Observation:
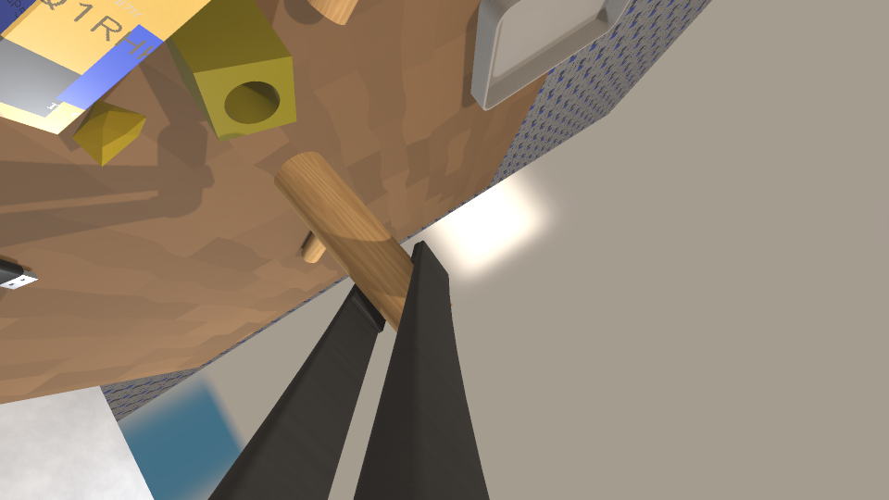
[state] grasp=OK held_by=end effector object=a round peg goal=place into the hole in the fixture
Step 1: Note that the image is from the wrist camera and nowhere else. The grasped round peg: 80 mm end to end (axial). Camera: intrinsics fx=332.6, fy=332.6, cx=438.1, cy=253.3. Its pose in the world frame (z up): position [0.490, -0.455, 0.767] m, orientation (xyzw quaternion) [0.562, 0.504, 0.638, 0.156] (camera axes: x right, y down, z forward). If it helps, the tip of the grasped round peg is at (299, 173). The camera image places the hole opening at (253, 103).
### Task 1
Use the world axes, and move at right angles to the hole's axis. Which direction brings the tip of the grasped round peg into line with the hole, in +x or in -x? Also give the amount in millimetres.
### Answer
+x, 5.6 mm
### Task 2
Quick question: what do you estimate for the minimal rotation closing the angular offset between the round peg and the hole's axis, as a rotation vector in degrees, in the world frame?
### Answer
[7, 3, 0]
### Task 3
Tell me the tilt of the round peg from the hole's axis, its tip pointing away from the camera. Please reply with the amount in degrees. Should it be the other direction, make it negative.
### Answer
1.4
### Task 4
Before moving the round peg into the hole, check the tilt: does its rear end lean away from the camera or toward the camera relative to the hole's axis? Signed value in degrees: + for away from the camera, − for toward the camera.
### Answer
-1.4
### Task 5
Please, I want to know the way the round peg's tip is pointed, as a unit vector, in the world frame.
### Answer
[0.06, -0.12, -0.99]
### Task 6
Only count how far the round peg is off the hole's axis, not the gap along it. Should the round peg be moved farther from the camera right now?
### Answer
Yes
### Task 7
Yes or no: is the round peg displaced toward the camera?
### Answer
Yes
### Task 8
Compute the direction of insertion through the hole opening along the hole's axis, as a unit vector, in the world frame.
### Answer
[0.00, 0.00, -1.00]
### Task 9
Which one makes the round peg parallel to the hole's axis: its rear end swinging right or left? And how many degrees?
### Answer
Left, 7.3°
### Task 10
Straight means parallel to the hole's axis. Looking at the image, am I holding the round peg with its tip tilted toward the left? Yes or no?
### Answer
Yes
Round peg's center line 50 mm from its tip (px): (378, 264)
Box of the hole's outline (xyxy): [224, 81, 279, 123]
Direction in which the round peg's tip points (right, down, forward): [-0.66, -0.74, 0.13]
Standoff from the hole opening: 42.5 mm
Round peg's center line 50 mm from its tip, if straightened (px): (365, 275)
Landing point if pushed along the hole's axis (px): (249, 94)
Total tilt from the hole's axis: 7.4°
